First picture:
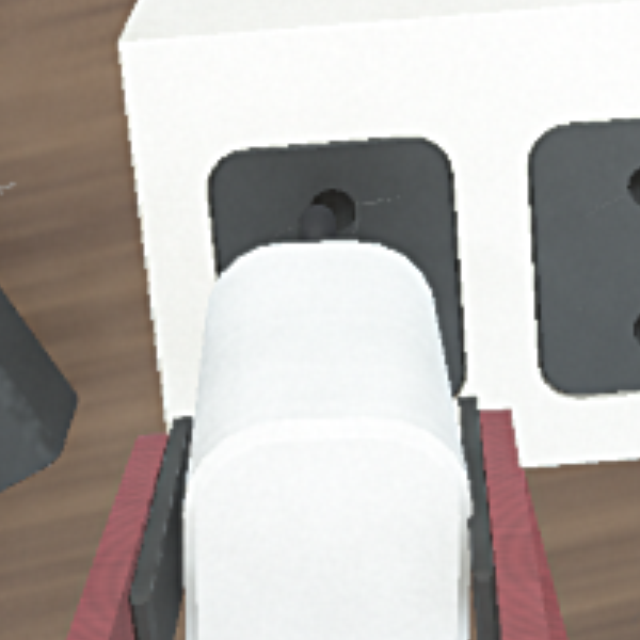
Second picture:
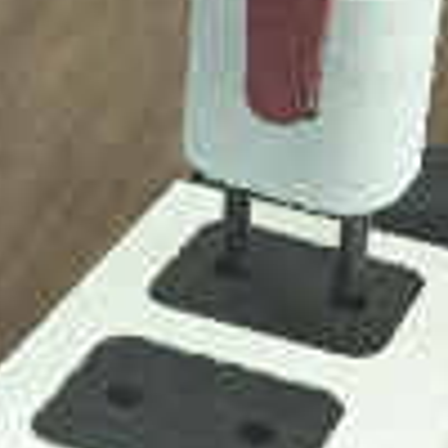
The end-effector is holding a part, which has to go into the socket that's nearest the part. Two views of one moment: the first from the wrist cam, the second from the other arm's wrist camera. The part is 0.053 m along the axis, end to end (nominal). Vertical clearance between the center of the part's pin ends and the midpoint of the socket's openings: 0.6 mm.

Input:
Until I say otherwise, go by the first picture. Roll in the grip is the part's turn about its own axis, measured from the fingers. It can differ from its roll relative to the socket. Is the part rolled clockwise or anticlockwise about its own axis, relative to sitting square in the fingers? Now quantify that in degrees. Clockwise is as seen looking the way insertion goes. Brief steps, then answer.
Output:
Across its tip, its midline runs from (300, 292) to (334, 292)
Square in the fingers, that would run from (300, 294) to (334, 290)
So it's rolled about 6° clockwise
Final answer: Clockwise, 6°

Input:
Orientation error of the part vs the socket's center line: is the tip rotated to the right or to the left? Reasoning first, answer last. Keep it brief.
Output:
Tip at (317, 292)
50 mm back along its center line: (327, 572)
If it were straight, that would be at (305, 574)
The difference has a component of 21.6 px to the right
At about 11.46 px/mm, that's 21.6 / 11.46 = 1.9 mm
Its back end leans asin(1.9 / 50) = 2° that way, so its tip points to the left
Final answer: Left

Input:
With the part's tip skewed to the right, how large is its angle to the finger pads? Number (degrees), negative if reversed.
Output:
-4

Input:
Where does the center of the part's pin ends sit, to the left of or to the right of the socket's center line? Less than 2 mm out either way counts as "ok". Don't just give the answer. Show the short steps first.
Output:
Tip at (317, 292), socket at (339, 283)
Gap along the axis ≈ 0.6 mm
Pushed straight in, it lands at (317, 290)
Its miss has a component of 21.6 px to the left
Scale that way ≈ 8.25 px/mm
Offset = 21.6 / 8.25 = 2.6 mm
Final answer: Left

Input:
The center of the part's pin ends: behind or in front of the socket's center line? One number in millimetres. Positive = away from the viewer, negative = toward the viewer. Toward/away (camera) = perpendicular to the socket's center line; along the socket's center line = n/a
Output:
1.0

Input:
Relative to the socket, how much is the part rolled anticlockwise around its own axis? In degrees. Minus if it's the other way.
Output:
-5

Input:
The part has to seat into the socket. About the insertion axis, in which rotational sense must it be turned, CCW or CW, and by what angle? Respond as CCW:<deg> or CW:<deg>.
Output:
CCW:5
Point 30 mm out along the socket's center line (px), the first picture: (337, 427)
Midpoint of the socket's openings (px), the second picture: (287, 285)
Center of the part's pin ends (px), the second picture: (289, 272)
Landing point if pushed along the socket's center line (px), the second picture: (289, 275)
